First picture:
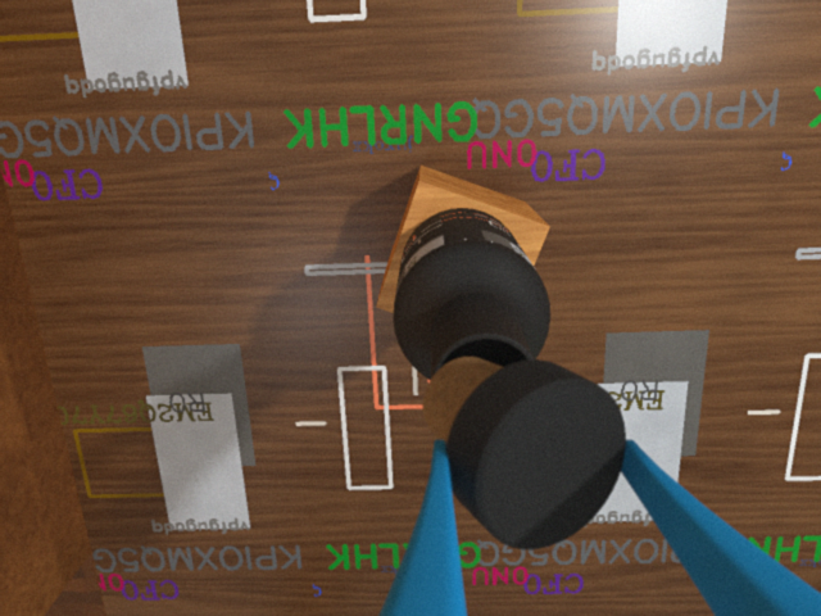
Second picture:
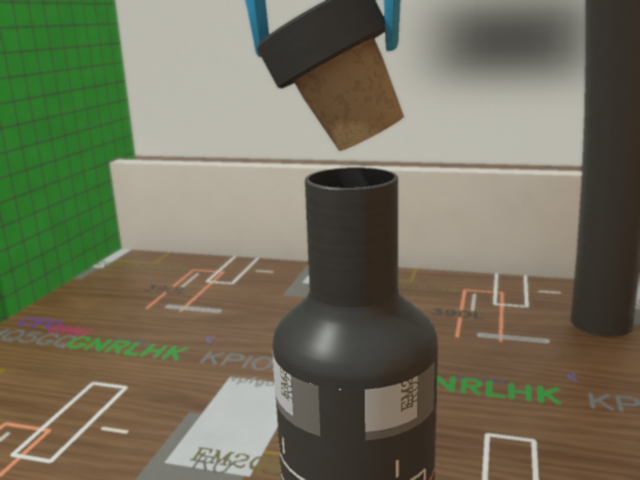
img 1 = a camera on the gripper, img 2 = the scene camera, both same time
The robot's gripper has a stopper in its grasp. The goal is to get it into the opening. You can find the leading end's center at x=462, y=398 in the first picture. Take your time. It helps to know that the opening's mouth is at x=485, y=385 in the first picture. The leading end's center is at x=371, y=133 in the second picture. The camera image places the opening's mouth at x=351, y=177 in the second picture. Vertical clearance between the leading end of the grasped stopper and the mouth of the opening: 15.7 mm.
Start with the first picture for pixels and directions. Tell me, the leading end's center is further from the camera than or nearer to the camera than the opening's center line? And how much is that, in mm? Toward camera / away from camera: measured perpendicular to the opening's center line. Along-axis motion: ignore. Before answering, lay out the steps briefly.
The first picture: leading end at x=462, y=398, opening at x=485, y=385
The second picture: leading end at x=371, y=133, opening at x=351, y=177
Let g be the gap along the axis, d the offset away from the first picture's camera, and s the offset to the right in the first picture
s ≈ -7.3 mm
In the first picture it looks 2.4 mm out along the axis: 0.43 g + 0.9 d + 0.04 s = 2.4
In the second picture it looks 14.1 mm out along the axis: 0.97 g + 0.23 d + 0.02 s = 14.1
Solving: g = 15.8 mm, d = -4.5 mm
Final answer: Nearer, 4.5 mm
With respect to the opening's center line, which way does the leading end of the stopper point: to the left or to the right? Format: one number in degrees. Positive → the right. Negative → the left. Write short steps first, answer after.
Leading end at x=462, y=398
30 mm back along its center line: x=526, y=445
If it were straight, that would be at x=468, y=456
The difference has a component of 58.4 px to the right
At about 4.33 px/mm, that's 58.4 / 4.33 = 13.5 mm
Its rear end leans asin(13.5 / 30) = 27° that way, so its leading end points to the left
Final answer: -27
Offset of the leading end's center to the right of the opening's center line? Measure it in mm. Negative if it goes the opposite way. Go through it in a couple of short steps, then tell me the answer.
Leading end at x=462, y=398, opening at x=485, y=385
Gap along the axis ≈ 15.7 mm
Pushed straight in, it lands at x=459, y=375
Its miss has a component of 24.4 px to the left
Scale that way ≈ 3.35 px/mm
Offset = 24.4 / 3.35 = 7.3 mm
Final answer: -7.3
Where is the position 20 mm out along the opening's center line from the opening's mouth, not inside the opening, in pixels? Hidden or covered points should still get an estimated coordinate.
x=492, y=416
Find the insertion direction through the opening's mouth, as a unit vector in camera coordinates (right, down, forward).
[0.02, -0.31, 0.95]
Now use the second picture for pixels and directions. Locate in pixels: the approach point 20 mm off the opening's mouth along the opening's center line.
x=350, y=118
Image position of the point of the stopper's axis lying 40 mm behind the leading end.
x=313, y=21
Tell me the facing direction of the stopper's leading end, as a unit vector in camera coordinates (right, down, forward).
[0.47, 0.86, 0.19]
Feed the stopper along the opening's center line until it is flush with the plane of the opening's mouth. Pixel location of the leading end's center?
x=371, y=180
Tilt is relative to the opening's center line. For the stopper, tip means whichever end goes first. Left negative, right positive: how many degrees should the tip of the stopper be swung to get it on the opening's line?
-26°
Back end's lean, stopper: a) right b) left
b
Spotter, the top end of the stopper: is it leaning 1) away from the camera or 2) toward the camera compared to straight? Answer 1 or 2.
1
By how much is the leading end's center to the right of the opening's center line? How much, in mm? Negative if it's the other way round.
6.9
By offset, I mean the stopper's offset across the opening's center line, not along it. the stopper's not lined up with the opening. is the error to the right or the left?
to the right
